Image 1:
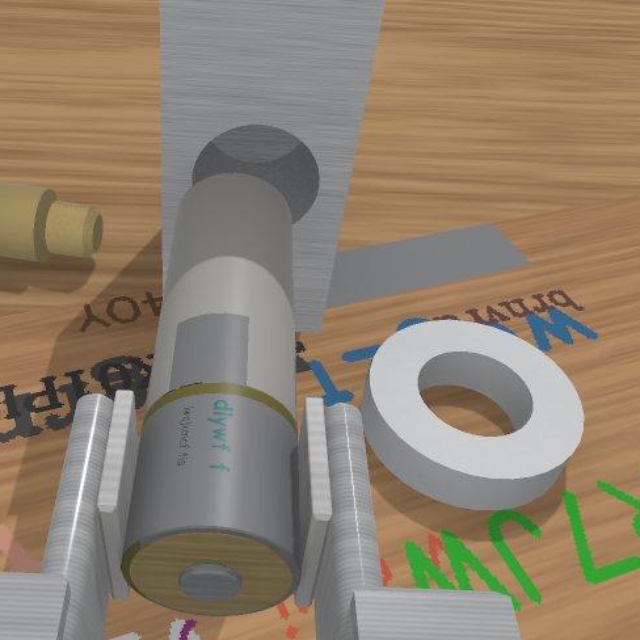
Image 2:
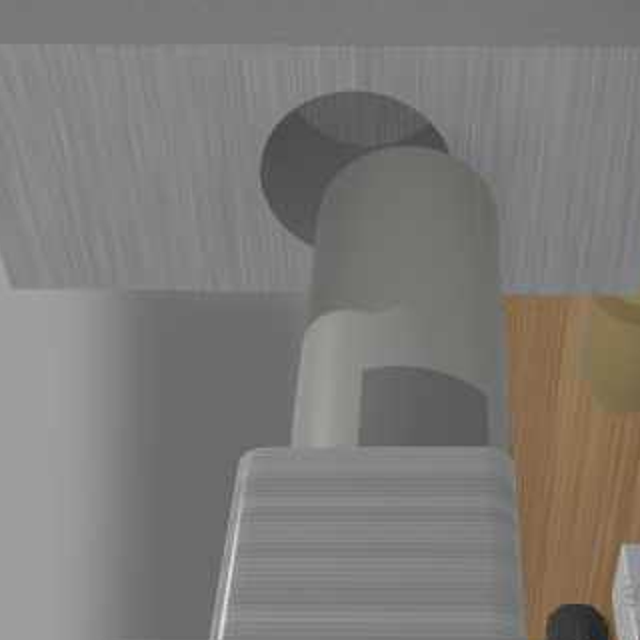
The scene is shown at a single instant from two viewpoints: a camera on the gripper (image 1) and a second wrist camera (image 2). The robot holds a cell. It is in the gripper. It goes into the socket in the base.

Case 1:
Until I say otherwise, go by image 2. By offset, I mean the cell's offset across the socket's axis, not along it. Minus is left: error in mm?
6.3 mm
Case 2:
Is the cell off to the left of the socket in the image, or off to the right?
It's off to the right.
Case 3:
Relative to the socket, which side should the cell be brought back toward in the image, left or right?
Left
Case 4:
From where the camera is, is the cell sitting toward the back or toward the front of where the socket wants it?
back
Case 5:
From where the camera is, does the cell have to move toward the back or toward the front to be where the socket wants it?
front
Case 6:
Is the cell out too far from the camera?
Yes
